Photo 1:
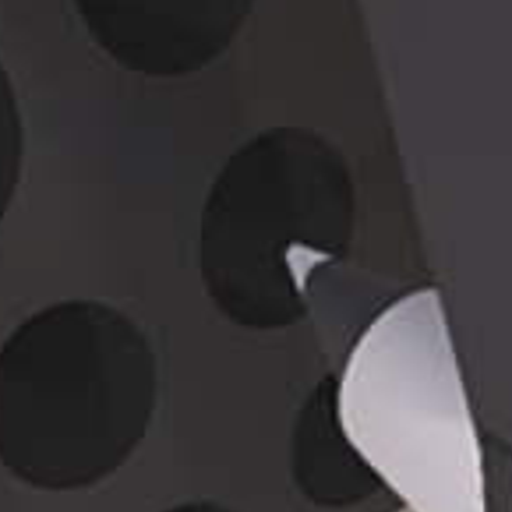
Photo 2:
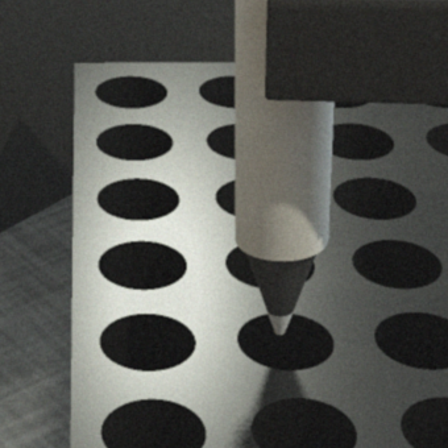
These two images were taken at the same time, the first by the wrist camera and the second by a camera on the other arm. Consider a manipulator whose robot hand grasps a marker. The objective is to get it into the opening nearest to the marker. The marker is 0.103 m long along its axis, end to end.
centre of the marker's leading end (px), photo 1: (294, 254)
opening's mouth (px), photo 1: (279, 232)
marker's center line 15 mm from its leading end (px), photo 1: (384, 345)
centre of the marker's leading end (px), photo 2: (279, 332)
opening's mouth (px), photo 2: (285, 340)
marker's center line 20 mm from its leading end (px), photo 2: (281, 238)
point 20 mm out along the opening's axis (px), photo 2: (294, 251)
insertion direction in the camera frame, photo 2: [-0.01, 0.81, 0.59]
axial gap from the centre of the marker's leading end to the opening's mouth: 0.19 cm
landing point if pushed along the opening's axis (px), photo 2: (278, 340)
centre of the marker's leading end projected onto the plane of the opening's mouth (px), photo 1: (282, 244)
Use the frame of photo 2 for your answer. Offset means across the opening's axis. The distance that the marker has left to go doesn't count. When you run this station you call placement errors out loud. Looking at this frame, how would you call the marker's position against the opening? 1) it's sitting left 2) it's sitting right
1
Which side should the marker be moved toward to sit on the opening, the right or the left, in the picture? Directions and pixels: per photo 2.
right
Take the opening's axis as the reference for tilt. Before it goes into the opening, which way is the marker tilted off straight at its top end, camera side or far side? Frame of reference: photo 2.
Far side
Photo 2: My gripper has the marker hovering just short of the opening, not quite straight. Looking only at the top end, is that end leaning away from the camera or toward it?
Away from the camera.
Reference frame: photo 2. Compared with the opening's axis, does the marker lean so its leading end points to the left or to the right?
right
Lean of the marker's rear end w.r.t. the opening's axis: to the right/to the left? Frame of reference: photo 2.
left
